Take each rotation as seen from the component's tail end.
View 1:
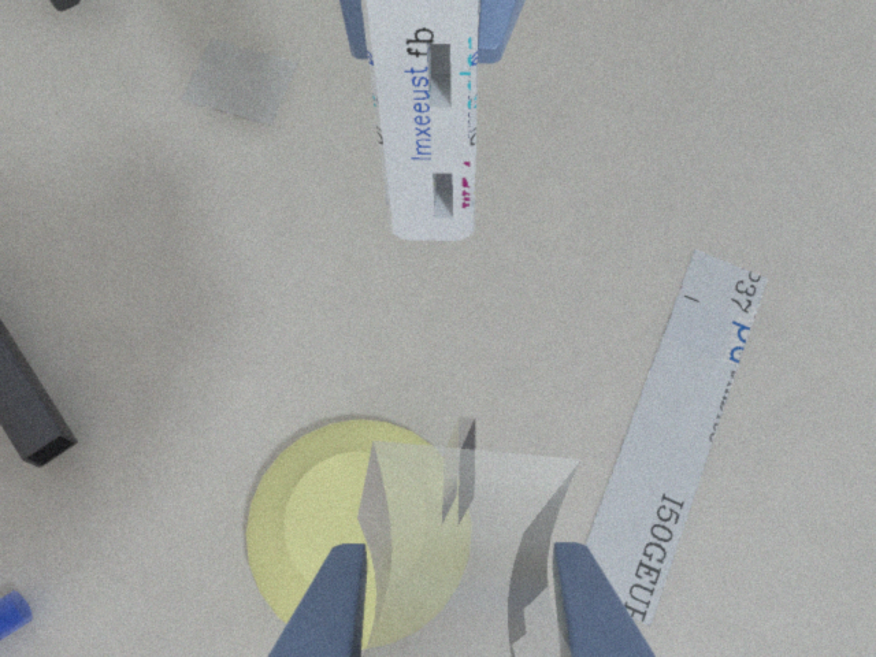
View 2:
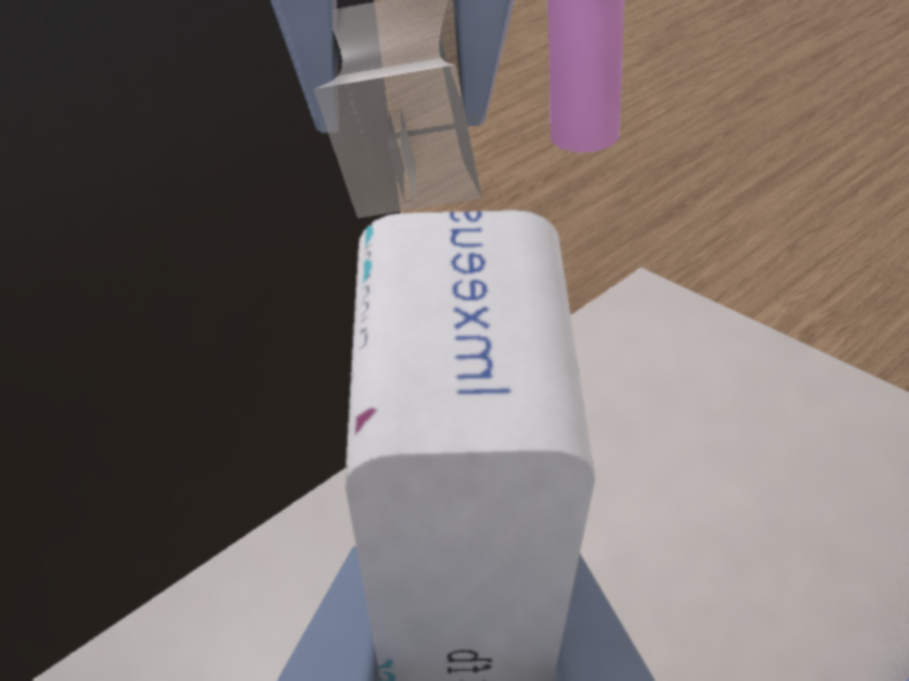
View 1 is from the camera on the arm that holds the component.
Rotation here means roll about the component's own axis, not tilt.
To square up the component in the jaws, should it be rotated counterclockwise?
Yes
